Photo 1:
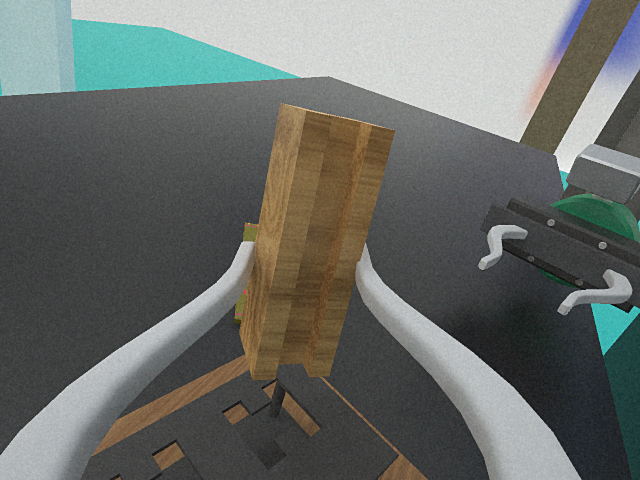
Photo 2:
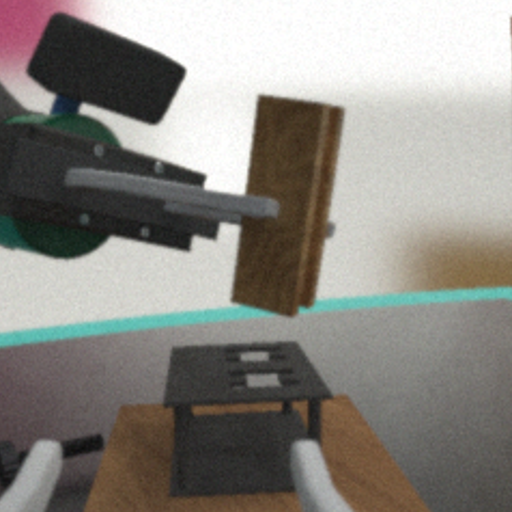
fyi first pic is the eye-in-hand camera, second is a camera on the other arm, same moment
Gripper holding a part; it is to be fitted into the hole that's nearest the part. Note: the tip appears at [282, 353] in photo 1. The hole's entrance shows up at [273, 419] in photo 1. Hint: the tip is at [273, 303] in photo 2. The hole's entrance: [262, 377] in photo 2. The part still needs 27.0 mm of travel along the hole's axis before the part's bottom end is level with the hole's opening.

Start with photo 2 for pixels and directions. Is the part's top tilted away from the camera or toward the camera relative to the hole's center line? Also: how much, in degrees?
toward, 7 deg
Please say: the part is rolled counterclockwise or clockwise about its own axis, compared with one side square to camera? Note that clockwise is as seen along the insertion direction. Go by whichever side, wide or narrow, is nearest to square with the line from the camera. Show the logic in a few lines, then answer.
Across its tip, its midline runs from [244, 296] to [303, 311]
Square to the camera, that would run from [241, 298] to [305, 309]
So it's rolled about 21° clockwise
Answer: clockwise
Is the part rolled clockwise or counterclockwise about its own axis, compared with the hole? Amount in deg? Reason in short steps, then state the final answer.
Across its tip, its midline runs from [244, 296] to [303, 311]
Matched to the hole, that would run from [241, 300] to [305, 307]
So it's rolled about 28° clockwise
Answer: clockwise, 28 deg
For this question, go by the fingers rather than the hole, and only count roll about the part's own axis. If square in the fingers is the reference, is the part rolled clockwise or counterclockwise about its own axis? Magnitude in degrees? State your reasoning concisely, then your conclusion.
Across its tip, its midline runs from [244, 296] to [303, 311]
Square in the fingers, that would run from [250, 295] to [297, 313]
So it's rolled about 20° counterclockwise
Answer: counterclockwise, 20 deg
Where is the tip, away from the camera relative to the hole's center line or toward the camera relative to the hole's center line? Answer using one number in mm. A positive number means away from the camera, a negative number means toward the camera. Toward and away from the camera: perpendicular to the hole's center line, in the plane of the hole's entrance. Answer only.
-0.4
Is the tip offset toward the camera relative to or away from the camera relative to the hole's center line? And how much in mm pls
toward, 0.4 mm
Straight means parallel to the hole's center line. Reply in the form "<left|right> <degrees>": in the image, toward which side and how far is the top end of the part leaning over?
right 10
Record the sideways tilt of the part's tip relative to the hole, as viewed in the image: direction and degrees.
Left, 10°
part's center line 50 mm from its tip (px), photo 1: [316, 199]
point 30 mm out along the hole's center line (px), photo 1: [291, 357]
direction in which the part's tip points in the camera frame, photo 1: [-0.21, 0.93, 0.31]
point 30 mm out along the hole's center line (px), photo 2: [260, 295]
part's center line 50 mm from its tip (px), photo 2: [293, 164]
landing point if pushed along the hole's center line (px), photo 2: [275, 377]
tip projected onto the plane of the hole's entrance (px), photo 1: [266, 408]
